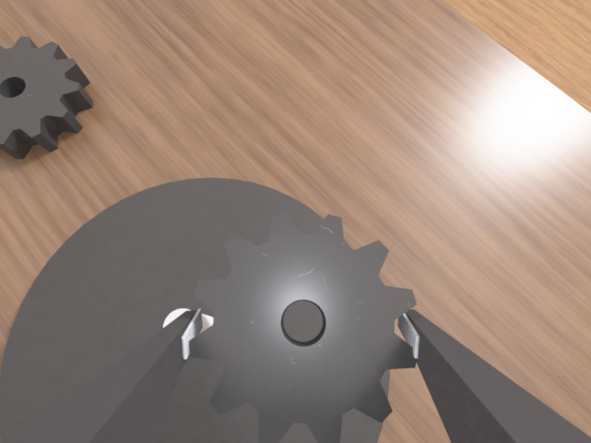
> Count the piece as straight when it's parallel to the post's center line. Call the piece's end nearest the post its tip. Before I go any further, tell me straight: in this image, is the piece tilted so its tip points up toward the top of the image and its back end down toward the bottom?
Yes

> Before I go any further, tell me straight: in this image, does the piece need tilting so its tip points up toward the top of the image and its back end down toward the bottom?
No

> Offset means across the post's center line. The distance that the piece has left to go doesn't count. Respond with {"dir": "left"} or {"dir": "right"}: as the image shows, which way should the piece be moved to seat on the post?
{"dir": "left"}

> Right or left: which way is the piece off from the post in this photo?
It's off to the right.

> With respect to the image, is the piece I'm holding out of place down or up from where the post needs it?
up

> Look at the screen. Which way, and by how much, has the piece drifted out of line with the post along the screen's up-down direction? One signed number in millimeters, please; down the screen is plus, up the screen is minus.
-1 mm

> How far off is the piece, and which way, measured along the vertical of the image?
1 mm toward the top

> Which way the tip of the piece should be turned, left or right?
It should be turned to the left.
